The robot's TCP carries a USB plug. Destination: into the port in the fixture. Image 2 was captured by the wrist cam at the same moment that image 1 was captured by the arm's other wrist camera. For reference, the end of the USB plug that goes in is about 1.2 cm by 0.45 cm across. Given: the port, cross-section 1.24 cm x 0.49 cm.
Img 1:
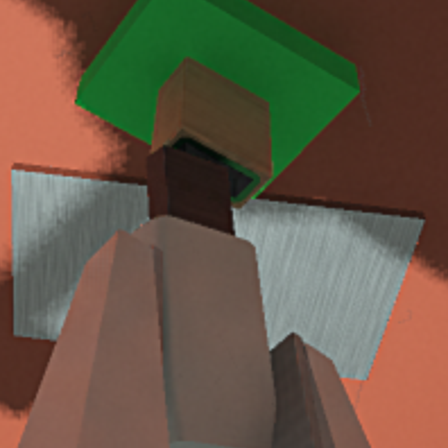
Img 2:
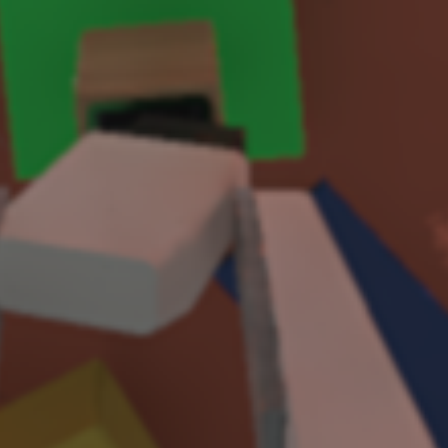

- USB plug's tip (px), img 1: (186, 162)
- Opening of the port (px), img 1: (210, 170)
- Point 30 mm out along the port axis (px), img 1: (204, 337)
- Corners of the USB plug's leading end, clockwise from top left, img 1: (144, 157), (163, 143), (228, 166), (208, 179)
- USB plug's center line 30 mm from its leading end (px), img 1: (205, 371)
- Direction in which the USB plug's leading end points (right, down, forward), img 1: [-0.04, -0.79, 0.61]
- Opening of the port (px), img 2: (150, 126)
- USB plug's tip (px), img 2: (193, 140)
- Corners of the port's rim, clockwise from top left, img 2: (94, 111), (203, 102), (206, 142), (98, 151)
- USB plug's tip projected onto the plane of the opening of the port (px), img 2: (193, 131)
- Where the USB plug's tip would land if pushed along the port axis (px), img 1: (187, 152)

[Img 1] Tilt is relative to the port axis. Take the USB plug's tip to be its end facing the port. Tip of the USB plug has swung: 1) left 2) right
1

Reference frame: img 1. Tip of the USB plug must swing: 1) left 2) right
2

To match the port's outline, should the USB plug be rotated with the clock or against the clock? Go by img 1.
against

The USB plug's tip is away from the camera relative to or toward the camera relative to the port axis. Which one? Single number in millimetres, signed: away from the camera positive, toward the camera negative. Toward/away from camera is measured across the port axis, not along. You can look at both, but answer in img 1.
-3.3

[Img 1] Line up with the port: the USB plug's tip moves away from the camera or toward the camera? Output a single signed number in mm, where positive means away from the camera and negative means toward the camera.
3.3

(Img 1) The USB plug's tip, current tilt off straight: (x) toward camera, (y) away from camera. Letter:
x

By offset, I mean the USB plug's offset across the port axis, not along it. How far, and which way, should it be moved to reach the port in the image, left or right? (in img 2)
4.8 mm left

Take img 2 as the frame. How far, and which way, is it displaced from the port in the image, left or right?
4.8 mm right
